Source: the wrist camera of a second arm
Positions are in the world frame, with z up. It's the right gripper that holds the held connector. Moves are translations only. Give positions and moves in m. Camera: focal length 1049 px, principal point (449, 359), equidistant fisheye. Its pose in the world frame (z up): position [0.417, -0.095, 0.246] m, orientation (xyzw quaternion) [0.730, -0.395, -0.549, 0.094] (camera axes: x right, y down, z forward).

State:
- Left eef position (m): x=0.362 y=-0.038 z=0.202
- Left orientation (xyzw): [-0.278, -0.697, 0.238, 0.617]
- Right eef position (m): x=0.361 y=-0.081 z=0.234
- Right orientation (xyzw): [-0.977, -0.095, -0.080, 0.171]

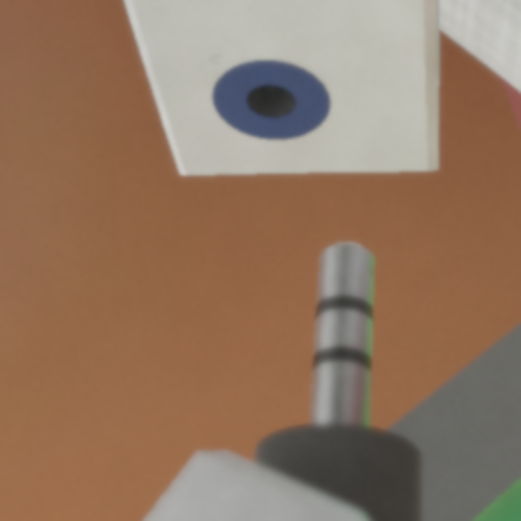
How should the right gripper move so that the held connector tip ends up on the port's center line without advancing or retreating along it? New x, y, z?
x=0.358 y=-0.076 z=0.239
